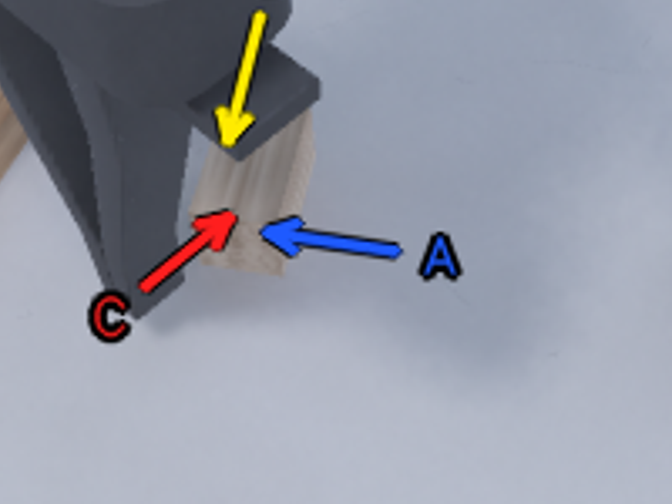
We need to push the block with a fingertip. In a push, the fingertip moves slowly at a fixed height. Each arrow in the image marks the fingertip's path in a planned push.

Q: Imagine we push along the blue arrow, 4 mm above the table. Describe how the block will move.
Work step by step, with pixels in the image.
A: The push goes from [395, 251] to [268, 232].
In the image, it goes mostly left.
The center of mass is at [255, 183]. Projected to the push's height, it's at [258, 201].
The push's line passes below the center of mass.
Pushing left, below the center of mass, turns it clockwise.
Answer: It slides, and turns clockwise by about 35° (seen from above).
